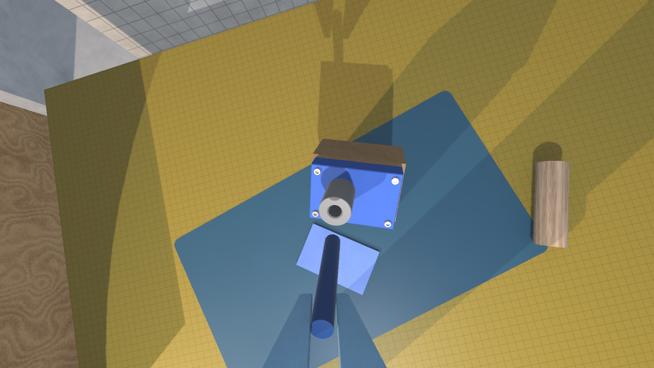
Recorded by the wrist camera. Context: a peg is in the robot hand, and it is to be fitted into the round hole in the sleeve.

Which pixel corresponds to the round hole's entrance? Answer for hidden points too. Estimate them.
(334, 211)
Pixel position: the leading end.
(332, 241)
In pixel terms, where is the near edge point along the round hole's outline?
(336, 206)
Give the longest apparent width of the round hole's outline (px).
14
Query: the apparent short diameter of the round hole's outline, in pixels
12
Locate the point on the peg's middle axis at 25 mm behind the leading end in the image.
(329, 266)
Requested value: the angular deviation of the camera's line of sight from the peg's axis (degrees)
31.1
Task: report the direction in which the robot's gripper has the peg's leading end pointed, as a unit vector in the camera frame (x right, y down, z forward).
[0.08, -0.33, 0.94]
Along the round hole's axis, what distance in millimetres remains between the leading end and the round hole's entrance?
37.2 mm
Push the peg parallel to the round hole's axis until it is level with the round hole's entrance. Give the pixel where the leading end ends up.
(340, 210)
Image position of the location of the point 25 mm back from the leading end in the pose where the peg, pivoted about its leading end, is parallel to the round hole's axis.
(325, 270)
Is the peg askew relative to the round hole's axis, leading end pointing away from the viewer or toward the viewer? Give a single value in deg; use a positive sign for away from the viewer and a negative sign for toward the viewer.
6.3
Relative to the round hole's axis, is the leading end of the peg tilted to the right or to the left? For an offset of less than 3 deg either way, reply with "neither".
Left
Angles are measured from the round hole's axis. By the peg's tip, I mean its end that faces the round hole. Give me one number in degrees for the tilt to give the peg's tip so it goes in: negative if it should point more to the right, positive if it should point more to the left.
-3.8°
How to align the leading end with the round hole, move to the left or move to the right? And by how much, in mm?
3.7 mm left
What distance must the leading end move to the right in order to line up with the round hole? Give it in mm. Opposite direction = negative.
-3.7
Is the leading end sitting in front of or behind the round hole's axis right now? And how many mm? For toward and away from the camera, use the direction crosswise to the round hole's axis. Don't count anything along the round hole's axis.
2.6 mm in front
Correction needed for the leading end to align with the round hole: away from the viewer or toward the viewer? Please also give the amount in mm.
2.6 mm away
